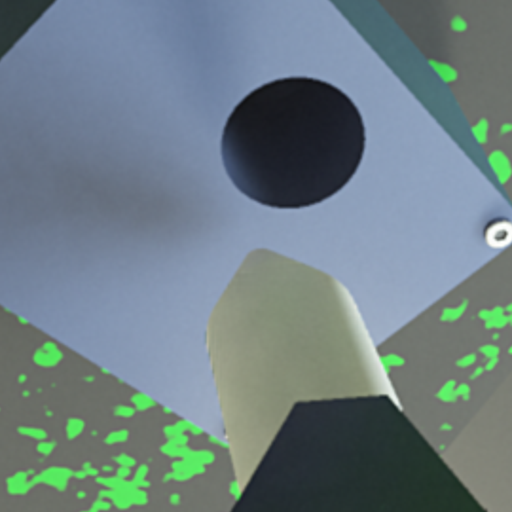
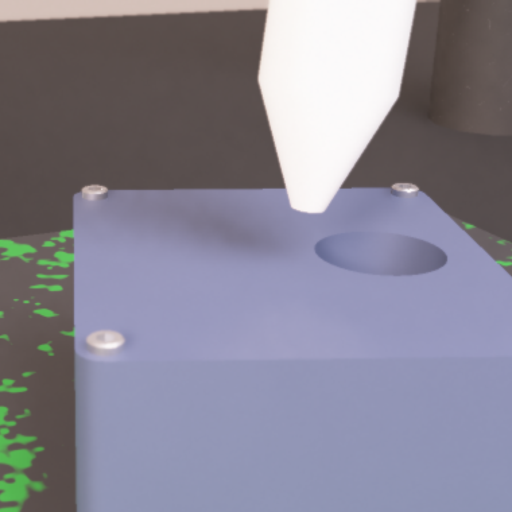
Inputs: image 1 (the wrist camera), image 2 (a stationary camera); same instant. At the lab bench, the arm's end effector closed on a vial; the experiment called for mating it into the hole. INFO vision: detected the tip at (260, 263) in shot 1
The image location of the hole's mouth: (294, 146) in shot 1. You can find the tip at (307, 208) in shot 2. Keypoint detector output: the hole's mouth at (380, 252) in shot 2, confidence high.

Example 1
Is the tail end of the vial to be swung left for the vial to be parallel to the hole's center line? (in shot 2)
yes

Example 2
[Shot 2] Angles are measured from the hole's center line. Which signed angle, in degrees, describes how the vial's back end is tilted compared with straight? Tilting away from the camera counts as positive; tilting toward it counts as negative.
+5°

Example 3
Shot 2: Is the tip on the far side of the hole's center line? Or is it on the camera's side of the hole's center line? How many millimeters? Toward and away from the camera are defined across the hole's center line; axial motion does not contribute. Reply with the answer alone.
camera's side, 12.0 mm

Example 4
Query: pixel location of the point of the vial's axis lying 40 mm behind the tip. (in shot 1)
(299, 380)

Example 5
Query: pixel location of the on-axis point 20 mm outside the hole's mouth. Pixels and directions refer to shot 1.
(311, 202)

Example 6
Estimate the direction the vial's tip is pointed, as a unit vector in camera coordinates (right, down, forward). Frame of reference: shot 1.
[-0.24, -0.63, 0.74]

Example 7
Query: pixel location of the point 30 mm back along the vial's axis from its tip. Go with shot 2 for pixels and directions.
(331, 62)

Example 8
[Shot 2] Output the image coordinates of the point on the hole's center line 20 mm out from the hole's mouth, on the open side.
(389, 164)

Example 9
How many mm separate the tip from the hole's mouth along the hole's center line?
12.7 mm

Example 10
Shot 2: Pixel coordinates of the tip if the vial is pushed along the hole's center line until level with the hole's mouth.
(303, 265)

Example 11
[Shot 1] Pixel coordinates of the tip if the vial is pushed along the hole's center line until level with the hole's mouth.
(252, 226)
